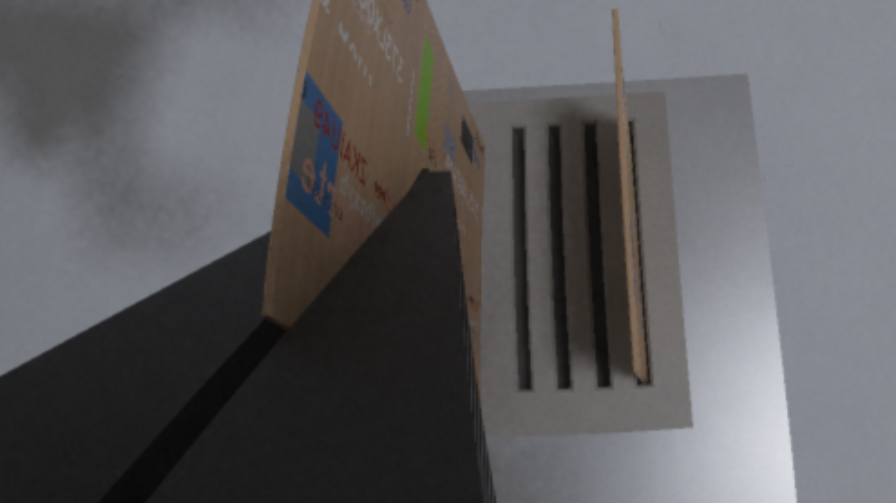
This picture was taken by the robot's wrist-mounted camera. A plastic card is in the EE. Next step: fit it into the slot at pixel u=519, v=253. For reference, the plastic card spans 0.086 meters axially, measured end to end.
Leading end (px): (479, 276)
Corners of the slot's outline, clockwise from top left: (512, 126), (523, 126), (531, 389), (518, 389)
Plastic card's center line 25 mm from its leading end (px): (449, 235)
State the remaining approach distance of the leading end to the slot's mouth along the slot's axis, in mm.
Unclear when looking along the axis: roughly 3 to 20 mm. A look from the side would help.
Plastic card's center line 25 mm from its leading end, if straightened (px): (445, 250)
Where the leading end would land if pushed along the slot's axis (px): (491, 285)
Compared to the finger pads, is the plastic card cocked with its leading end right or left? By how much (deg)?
0°
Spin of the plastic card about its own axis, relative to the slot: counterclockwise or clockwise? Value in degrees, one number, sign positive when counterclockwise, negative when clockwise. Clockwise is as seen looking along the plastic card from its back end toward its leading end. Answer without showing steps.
-1
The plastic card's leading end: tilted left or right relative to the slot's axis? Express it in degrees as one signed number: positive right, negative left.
-1
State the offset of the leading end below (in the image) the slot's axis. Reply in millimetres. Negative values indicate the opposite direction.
+6.9
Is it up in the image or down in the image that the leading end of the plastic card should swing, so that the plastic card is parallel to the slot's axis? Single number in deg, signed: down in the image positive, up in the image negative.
-6
